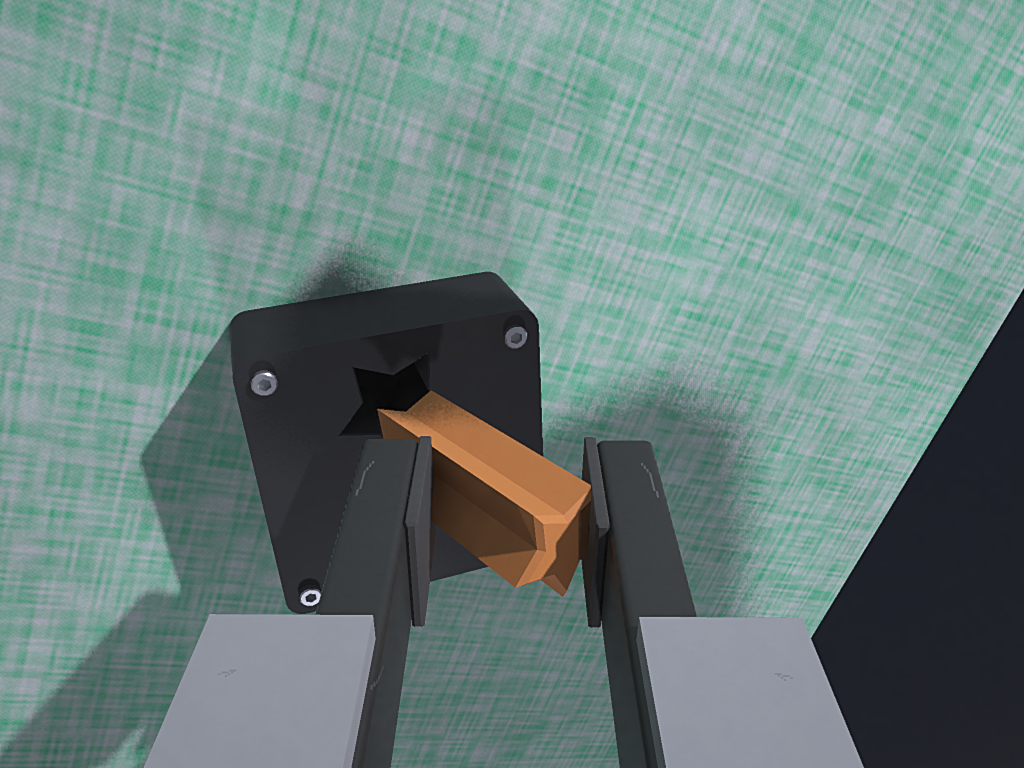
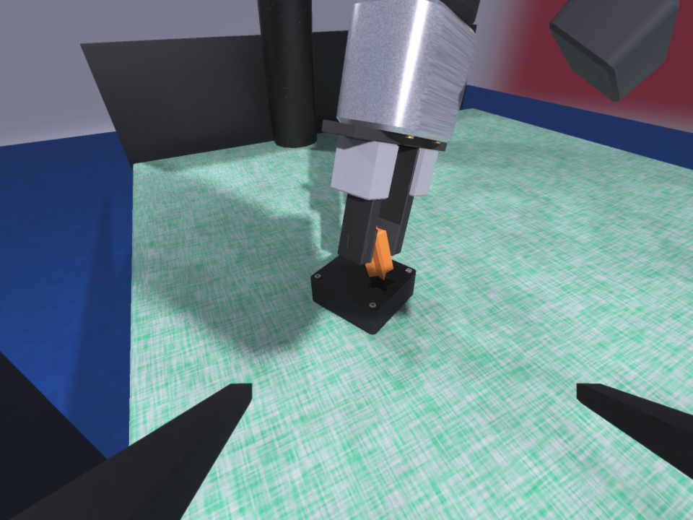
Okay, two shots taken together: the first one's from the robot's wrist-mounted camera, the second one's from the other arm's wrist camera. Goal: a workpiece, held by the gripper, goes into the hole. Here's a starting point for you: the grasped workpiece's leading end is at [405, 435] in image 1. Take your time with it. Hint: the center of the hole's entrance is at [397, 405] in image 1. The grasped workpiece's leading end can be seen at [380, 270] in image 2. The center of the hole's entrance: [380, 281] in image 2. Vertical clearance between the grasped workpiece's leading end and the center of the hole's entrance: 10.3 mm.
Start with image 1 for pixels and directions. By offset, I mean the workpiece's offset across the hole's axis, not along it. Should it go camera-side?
Yes.
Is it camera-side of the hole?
No.
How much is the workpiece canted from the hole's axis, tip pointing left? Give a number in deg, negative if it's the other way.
20
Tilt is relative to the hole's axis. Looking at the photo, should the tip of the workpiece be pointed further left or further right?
It should be pointed further right.
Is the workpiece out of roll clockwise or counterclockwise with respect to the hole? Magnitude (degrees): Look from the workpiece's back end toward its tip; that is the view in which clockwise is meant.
clockwise, 3°
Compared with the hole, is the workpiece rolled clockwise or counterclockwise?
clockwise
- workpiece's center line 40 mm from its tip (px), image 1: [538, 528]
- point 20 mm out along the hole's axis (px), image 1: [418, 456]
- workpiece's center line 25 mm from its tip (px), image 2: [375, 251]
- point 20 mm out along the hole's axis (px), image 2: [381, 261]
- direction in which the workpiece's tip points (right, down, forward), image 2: [0.22, 0.57, 0.79]
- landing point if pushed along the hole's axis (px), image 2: [379, 280]
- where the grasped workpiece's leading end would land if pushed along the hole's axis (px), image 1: [395, 410]
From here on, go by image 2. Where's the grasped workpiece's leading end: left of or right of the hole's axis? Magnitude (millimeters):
left, 0.6 mm
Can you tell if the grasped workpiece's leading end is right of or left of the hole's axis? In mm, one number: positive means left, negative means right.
0.6
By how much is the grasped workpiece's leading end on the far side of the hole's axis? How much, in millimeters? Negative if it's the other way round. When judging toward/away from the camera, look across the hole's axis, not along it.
1.1
